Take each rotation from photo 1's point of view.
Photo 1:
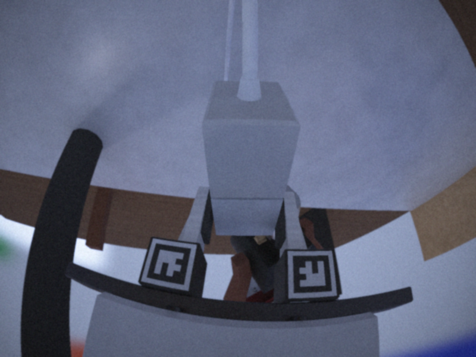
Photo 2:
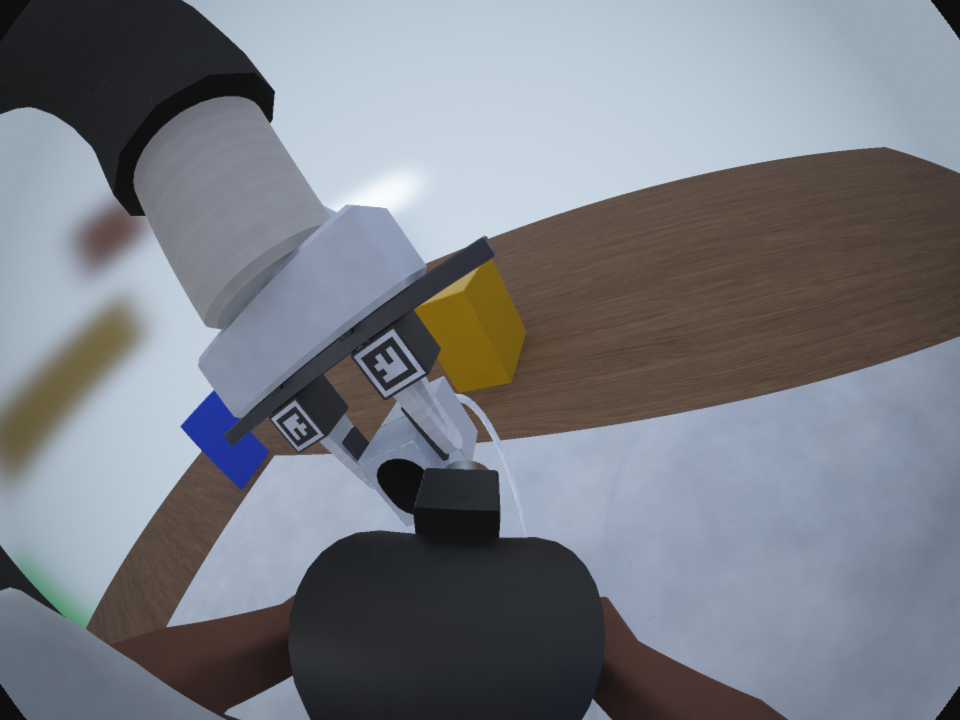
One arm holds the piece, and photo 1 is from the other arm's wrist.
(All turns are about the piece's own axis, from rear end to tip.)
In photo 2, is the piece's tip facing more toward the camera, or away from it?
Away
